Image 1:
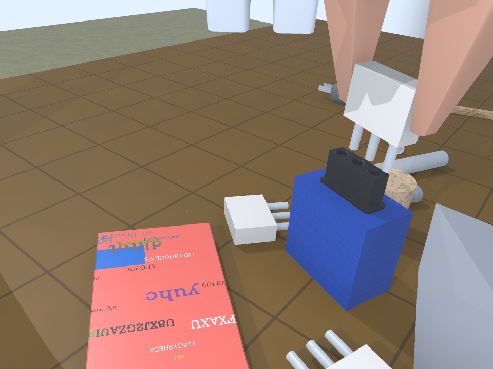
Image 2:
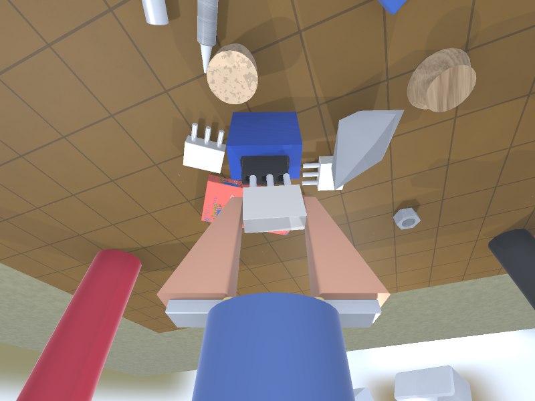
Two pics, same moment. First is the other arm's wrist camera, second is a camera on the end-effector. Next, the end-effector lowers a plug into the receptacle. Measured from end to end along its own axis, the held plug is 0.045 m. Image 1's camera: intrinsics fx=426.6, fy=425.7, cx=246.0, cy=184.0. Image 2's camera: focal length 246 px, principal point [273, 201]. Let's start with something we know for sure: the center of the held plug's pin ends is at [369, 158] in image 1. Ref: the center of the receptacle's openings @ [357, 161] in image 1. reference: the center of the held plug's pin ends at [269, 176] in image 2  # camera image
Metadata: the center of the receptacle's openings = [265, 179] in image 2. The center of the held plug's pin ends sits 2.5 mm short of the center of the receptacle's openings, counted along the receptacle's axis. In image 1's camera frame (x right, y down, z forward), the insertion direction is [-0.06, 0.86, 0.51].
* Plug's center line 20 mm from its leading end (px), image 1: [379, 123]
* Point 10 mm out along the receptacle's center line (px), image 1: [361, 144]
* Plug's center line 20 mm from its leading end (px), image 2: [271, 195]
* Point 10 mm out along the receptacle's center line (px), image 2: [265, 188]
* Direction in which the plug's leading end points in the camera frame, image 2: [-0.08, -0.71, 0.70]
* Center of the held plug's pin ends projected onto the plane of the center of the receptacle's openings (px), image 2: [269, 174]
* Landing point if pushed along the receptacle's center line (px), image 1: [368, 163]

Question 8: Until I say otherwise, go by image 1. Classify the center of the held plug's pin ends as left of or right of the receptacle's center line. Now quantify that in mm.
5.2 mm right

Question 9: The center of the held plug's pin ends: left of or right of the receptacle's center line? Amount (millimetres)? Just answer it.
5.2 mm right

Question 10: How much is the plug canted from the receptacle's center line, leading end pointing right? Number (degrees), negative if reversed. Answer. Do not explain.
-2

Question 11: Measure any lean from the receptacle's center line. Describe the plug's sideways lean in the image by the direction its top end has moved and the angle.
Right, 2°
